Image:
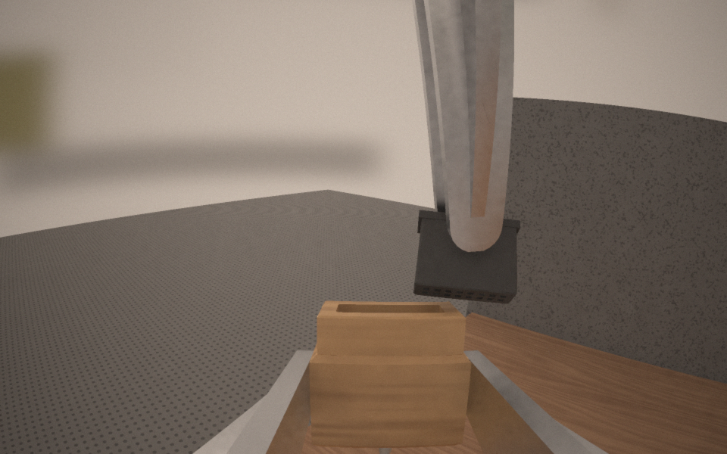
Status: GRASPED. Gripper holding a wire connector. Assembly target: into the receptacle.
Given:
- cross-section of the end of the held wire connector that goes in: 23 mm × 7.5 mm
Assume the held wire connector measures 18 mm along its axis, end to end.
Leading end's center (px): [464, 294]
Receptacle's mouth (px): [390, 308]
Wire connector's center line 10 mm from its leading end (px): [466, 254]
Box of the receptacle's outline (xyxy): [335, 304, 445, 312]
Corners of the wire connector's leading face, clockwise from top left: [414, 283], [517, 294], [509, 304], [413, 294]
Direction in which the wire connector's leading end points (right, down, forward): [-0.16, 0.87, -0.46]
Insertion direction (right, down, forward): [-0.01, 1.00, 0.02]
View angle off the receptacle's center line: 77°
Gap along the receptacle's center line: 3.1 mm
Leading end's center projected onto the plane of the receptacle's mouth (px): [463, 308]
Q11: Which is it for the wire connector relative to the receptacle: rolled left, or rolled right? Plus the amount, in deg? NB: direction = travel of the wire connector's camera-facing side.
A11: Left, 7°
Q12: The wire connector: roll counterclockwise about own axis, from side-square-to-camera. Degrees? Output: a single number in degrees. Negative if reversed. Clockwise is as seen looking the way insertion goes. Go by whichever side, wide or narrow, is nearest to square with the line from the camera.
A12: 7
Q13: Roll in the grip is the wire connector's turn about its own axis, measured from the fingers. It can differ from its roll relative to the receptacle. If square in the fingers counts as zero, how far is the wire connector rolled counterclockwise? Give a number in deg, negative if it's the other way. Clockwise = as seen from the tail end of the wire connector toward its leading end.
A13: -15
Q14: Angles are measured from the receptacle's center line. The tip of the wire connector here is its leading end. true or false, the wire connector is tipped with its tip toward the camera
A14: true
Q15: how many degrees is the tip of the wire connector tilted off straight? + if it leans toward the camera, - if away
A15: +30°
